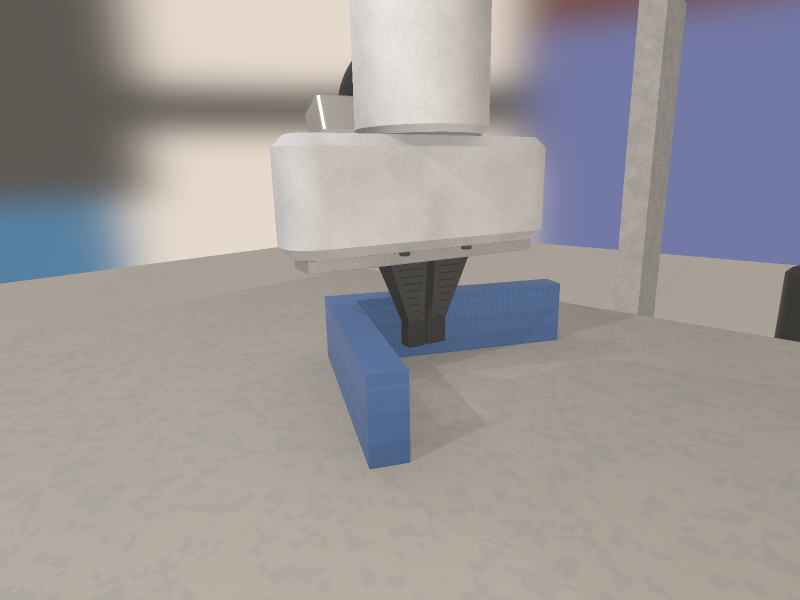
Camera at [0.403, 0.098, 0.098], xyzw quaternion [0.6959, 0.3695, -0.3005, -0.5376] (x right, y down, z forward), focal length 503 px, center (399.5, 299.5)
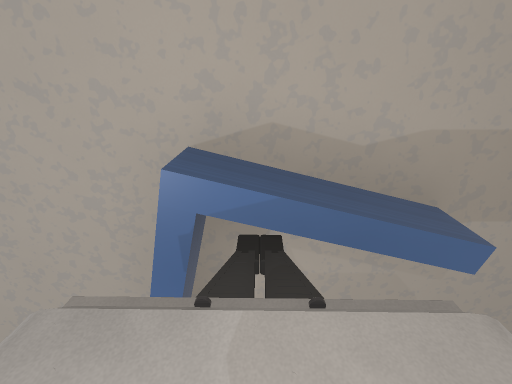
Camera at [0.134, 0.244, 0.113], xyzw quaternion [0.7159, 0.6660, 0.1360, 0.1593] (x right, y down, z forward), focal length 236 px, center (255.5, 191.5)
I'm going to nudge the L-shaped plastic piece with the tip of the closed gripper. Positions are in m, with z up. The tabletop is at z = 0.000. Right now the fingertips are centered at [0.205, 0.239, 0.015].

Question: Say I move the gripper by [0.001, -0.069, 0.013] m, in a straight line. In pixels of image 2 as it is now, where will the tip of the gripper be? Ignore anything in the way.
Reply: [112, 266]

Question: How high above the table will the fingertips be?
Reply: 0.028 m

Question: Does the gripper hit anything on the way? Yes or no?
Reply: Yes

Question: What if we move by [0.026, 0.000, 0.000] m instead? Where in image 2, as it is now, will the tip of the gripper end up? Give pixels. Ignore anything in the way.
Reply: [263, 280]
